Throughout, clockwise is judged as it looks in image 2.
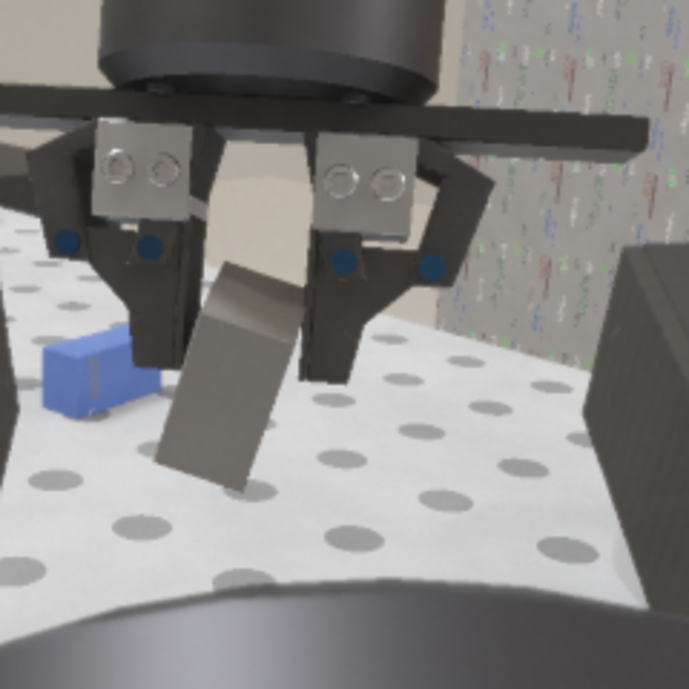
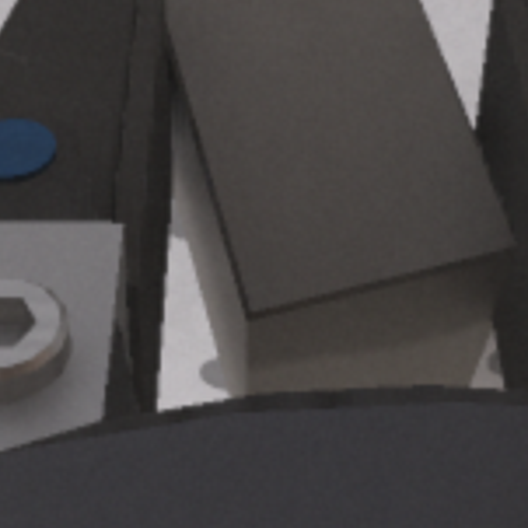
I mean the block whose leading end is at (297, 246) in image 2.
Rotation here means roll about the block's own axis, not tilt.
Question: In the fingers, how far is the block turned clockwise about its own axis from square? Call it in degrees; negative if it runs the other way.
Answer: -15
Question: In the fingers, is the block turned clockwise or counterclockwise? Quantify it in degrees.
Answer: counterclockwise, 15°
